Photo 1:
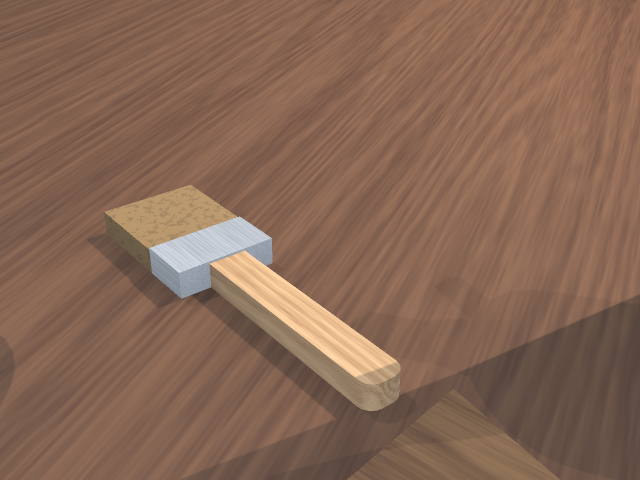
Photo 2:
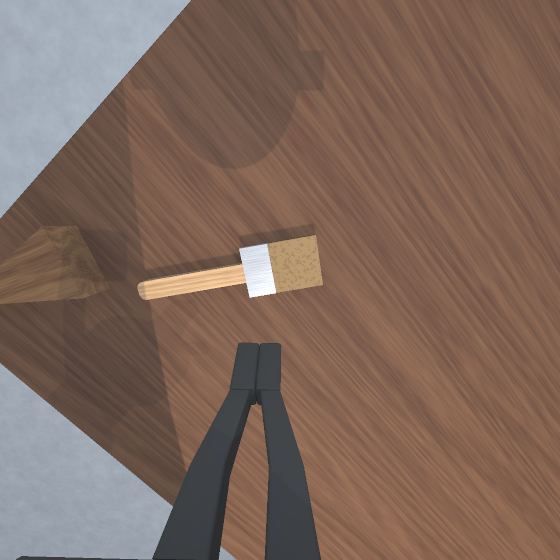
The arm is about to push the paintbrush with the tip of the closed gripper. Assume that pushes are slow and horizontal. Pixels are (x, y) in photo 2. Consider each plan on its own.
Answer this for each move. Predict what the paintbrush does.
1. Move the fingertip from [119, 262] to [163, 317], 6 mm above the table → It slides, and turns counterclockwise by about 20° (seen from above).
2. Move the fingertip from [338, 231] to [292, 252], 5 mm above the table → It slides along with almost no turn.
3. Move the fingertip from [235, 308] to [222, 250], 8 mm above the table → It slides, and turns clockwise by about 30° (seen from above).
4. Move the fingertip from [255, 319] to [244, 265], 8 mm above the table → It slides along with almost no turn.
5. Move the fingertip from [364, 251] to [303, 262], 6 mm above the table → It slides along with almost no turn.
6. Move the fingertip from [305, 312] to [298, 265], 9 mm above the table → It slides, and turns counterclockwise by about 15° (seen from above).
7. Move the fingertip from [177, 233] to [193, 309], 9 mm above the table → It slides, and turns counterclockwise by about 25° (seen from above).
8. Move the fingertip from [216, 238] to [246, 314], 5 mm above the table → It slides, and turns counterclockwise by about 45° (seen from above).
